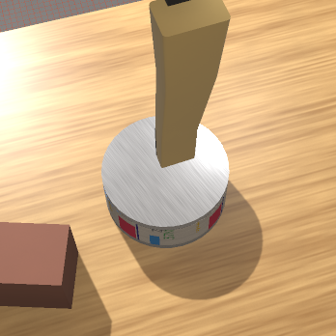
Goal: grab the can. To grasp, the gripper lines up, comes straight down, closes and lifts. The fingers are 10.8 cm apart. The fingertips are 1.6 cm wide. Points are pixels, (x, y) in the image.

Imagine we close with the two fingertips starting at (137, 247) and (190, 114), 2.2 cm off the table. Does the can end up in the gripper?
Yes.
